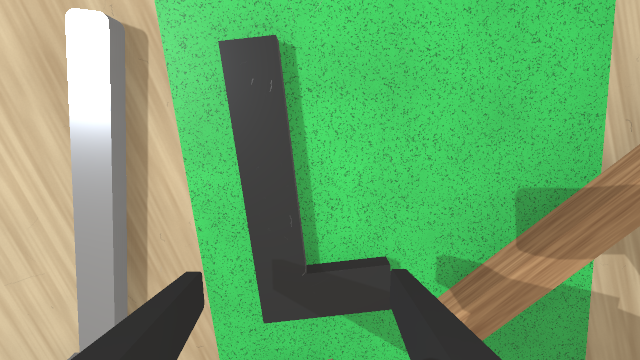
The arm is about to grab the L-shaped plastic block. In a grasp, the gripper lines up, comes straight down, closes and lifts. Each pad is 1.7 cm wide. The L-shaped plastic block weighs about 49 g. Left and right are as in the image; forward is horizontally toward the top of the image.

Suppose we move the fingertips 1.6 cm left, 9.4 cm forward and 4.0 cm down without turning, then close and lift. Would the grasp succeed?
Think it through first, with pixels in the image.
Open fingertips: (185, 68) and (345, 68)
Their height above the table: 0.6 cm
Way in: clear.
The fingers overlap it by 0.5 cm from their tips.
Width at the pads: 2.7 cm
Once gripped, the pads press on it head-on.
Weight: about 49 g
Center of mass: (290, 214), 7.6 cm horizontally from the middle of where it's gripped
The pads can hold that.
Answer: Yes.
